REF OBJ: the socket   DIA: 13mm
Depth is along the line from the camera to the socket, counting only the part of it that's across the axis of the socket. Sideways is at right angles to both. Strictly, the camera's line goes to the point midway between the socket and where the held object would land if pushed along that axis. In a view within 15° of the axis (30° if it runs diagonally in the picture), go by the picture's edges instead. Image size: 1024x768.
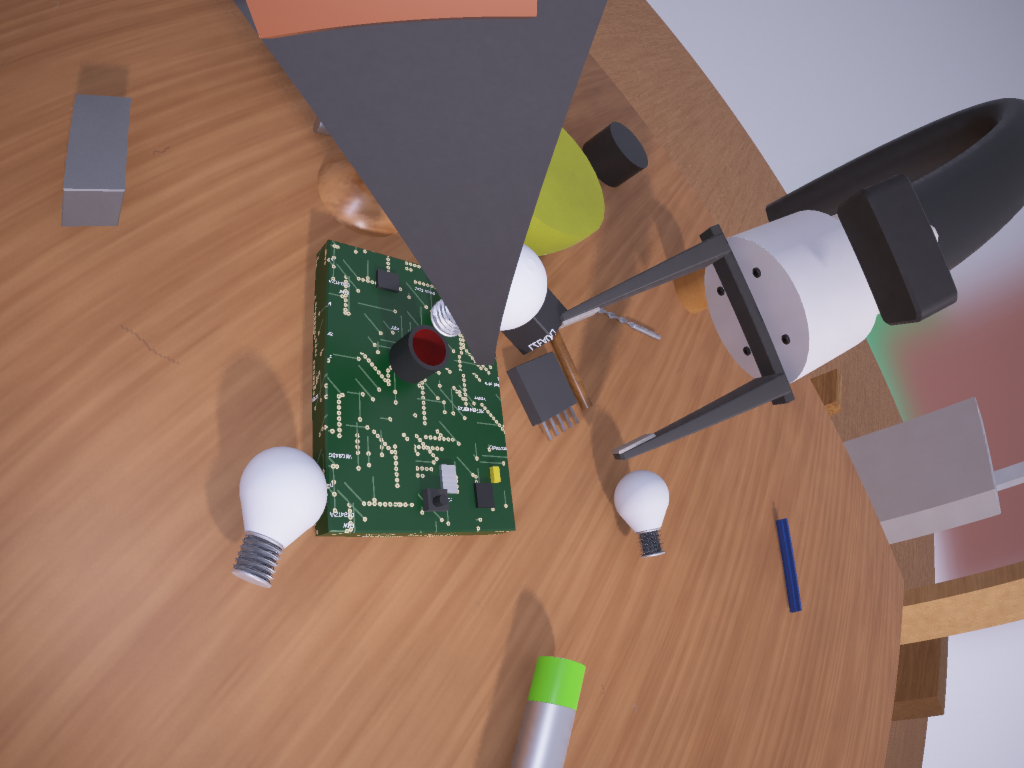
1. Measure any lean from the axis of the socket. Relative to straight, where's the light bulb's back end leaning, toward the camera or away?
It's leaning toward the camera.
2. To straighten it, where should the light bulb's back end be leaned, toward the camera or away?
It should be leaned away from the camera.
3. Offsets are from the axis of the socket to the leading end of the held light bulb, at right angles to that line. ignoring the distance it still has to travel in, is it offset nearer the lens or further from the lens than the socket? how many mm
nearer the lens, 0.9 mm
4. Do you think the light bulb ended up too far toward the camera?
Yes
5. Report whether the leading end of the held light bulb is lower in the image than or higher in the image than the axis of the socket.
Higher
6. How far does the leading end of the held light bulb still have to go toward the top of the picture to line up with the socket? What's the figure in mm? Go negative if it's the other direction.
-4.1
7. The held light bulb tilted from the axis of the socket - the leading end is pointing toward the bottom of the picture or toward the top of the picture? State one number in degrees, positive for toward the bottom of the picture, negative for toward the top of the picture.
-2
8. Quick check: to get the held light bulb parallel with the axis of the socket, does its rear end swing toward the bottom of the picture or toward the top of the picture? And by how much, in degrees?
Up, 2°
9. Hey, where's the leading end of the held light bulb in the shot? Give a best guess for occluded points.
(445, 319)
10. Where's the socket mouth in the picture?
(429, 347)
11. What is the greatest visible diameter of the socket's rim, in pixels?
40 px
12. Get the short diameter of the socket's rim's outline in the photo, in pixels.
30 px
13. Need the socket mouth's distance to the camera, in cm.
18.8 cm
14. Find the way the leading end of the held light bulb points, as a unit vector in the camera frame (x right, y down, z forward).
[-0.64, 0.28, 0.72]
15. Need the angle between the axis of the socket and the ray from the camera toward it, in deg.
41°
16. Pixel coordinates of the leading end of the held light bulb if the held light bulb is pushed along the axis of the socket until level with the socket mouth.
(420, 338)
